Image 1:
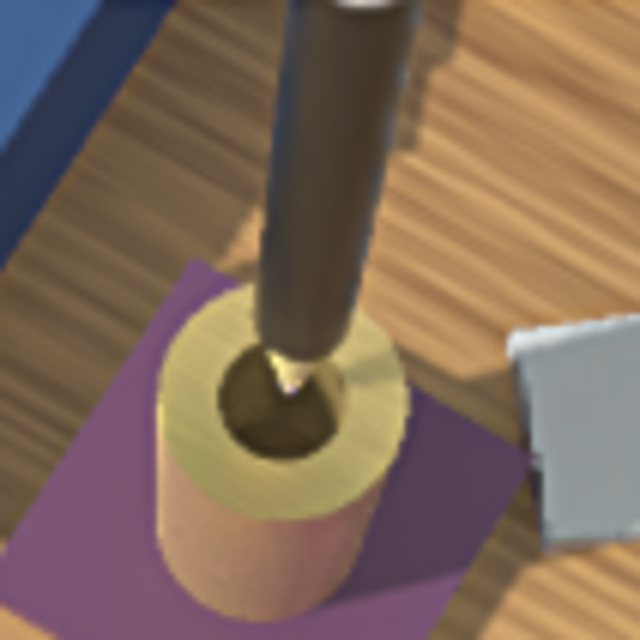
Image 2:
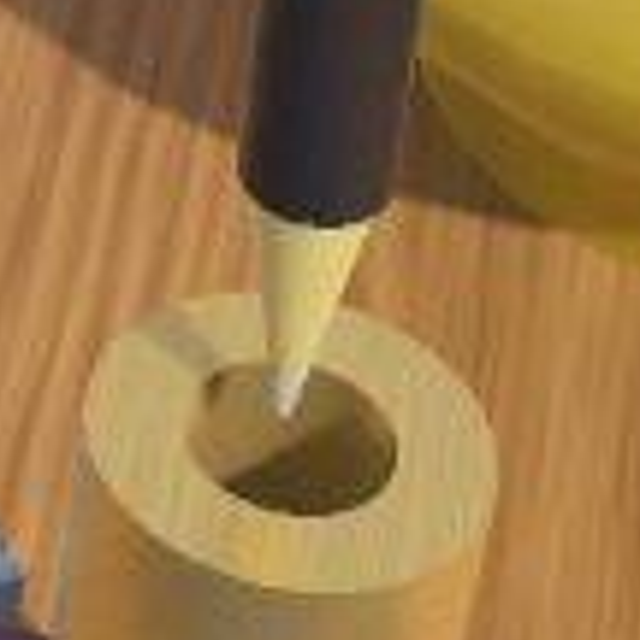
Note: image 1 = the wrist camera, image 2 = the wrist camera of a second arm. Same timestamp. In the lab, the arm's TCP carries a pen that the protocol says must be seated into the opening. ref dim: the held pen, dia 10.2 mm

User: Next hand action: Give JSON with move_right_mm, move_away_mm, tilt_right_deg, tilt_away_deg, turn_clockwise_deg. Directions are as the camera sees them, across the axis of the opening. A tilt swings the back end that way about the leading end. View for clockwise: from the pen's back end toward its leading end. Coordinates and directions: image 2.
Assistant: {"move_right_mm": 0.8, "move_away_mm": -0.2, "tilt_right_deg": 2, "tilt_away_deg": 1, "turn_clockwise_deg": 0}
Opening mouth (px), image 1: (282, 399)
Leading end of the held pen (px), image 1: (289, 389)
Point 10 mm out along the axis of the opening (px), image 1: (287, 371)
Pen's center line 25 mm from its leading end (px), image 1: (303, 304)
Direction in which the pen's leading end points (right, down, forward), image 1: [0.01, 0.22, 0.98]
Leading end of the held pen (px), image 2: (282, 410)
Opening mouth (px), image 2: (290, 436)
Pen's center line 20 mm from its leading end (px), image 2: (312, 197)
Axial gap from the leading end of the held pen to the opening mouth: 2 mm
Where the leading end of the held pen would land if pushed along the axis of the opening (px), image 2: (278, 431)
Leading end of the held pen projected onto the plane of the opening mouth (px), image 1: (288, 394)
